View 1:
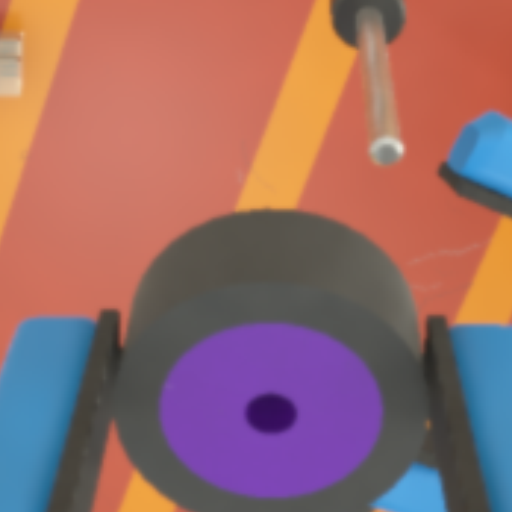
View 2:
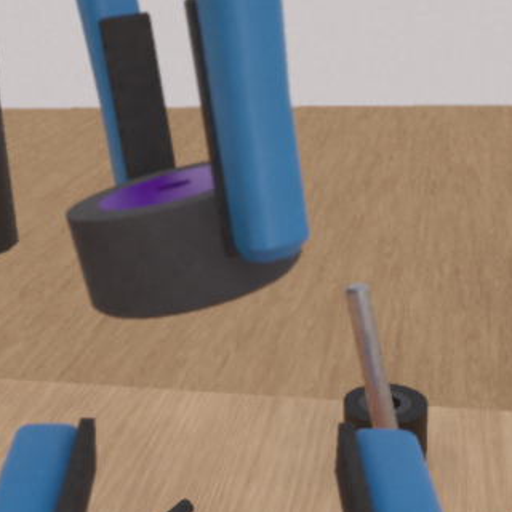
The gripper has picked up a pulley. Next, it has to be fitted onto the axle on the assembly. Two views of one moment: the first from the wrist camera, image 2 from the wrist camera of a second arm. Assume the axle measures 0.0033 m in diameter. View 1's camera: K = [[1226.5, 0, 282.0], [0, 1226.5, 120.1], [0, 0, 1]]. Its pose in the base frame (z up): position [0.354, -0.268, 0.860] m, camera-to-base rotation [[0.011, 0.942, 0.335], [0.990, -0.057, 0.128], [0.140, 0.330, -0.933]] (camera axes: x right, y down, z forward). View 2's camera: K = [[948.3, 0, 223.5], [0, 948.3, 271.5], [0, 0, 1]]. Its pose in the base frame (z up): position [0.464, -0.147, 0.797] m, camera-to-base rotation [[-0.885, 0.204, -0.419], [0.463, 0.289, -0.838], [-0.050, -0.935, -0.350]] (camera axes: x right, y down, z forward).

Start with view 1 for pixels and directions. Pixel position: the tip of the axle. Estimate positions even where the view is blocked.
(386, 154)
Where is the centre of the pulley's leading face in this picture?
(273, 327)
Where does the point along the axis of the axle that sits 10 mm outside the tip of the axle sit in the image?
(393, 207)
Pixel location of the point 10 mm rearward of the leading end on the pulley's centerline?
(271, 392)
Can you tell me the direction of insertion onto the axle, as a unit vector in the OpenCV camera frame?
[0.01, -0.45, 0.89]
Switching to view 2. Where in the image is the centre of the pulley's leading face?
(197, 279)
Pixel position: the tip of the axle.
(355, 285)
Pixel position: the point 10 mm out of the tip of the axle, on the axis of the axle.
(340, 213)
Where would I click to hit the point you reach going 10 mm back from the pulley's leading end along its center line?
(179, 208)
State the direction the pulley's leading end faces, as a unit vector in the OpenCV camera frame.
[0.23, 0.93, 0.27]
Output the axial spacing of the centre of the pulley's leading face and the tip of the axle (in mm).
5.1 mm
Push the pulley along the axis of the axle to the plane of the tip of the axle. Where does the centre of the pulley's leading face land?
(206, 314)
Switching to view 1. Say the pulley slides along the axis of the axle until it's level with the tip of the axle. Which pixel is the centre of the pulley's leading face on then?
(274, 297)
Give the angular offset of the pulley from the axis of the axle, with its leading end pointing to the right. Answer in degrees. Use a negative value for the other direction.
0
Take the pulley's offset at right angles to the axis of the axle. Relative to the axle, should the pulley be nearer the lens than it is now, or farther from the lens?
Nearer
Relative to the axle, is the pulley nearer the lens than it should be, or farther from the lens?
Farther
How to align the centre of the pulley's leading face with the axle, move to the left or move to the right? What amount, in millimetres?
right, 11.8 mm
